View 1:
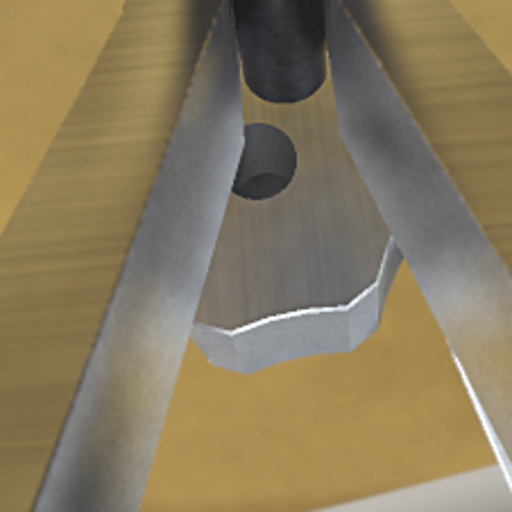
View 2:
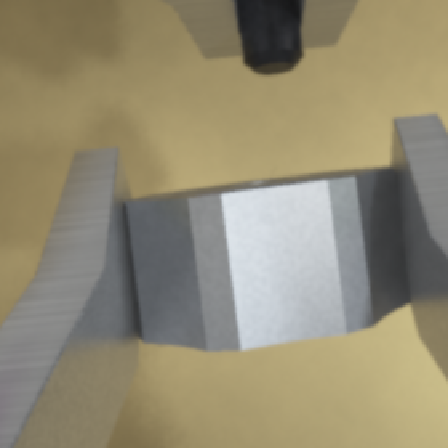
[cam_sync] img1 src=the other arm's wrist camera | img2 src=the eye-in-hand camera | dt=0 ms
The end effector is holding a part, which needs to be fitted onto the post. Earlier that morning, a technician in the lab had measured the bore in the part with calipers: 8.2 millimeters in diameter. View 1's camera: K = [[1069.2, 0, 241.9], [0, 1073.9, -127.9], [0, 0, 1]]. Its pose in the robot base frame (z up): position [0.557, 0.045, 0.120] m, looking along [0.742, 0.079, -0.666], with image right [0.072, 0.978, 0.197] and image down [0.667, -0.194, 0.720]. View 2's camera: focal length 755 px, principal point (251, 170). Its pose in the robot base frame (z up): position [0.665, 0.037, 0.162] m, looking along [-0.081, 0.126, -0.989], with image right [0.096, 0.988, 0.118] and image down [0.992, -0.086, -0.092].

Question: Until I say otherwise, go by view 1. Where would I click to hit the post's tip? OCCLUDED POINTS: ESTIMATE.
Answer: (285, 76)

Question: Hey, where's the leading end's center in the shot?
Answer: (257, 160)

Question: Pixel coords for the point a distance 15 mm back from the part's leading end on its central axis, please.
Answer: (268, 211)

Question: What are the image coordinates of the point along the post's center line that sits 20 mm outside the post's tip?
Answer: (296, 187)

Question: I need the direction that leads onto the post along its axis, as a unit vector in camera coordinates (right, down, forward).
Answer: [-0.09, -0.72, -0.69]

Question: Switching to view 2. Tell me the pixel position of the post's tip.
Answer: (274, 69)

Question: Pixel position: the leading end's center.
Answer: (257, 182)

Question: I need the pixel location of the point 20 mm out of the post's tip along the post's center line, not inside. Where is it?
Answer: (292, 224)

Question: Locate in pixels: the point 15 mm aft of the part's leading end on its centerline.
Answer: (272, 301)

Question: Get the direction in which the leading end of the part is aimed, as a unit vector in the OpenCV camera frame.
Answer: [-0.13, -0.99, -0.01]

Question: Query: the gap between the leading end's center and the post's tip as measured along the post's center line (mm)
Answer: 14.3 mm

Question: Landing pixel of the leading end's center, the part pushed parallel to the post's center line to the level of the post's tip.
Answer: (245, 72)

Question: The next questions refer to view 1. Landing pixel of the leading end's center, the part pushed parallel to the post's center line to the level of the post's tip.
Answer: (245, 78)

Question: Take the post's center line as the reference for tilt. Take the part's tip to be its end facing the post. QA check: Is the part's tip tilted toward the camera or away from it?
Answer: The tip is tilted 9° toward the camera.

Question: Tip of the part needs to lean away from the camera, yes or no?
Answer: Yes

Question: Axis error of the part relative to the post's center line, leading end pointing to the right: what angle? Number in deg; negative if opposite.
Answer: -1

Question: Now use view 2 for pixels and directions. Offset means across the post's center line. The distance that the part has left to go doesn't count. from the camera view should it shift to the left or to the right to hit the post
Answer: to the right

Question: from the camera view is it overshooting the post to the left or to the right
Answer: to the left
